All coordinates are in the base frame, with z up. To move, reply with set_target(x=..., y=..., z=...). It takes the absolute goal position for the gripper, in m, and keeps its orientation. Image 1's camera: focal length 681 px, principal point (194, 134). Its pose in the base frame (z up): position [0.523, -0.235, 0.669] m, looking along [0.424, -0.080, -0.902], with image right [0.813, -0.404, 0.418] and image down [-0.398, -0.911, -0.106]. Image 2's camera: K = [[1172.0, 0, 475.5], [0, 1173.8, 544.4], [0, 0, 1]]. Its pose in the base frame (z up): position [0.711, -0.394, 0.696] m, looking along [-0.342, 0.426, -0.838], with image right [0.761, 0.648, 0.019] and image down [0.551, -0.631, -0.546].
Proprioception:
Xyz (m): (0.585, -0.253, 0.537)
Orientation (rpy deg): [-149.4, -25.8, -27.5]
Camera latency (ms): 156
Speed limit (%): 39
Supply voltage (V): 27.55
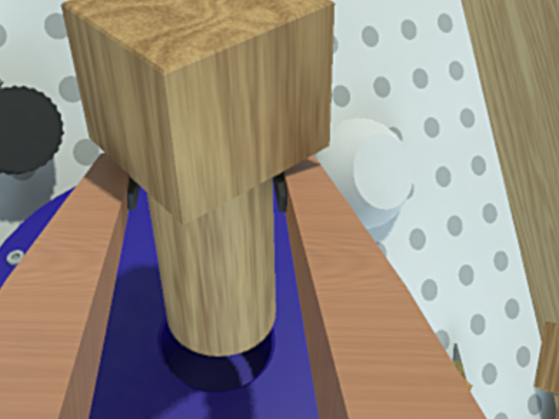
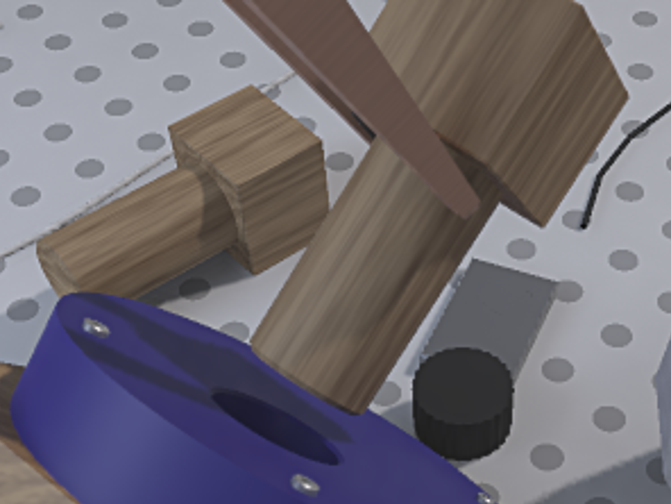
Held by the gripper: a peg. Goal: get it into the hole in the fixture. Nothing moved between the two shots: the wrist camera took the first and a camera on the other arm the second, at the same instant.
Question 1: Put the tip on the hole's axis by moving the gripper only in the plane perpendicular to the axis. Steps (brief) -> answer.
Now at (0.585, -0.253, 0.537)
Move by (-0.001, 0.001, -0.001)
x: 0.585 - 0.001 = 0.584
y: -0.253 + 0.001 = -0.252
z: 0.537 - 0.001 = 0.536
Answer: set_target(x=0.584, y=-0.252, z=0.536)
